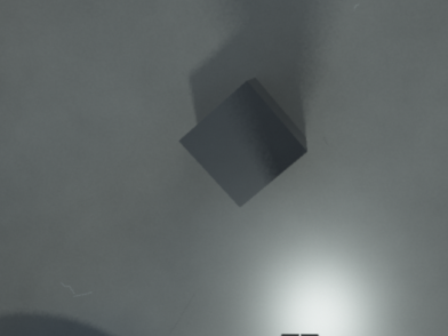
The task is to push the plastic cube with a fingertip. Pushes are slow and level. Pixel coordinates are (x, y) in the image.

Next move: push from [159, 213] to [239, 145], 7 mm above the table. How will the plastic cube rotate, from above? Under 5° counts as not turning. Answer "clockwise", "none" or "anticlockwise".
none
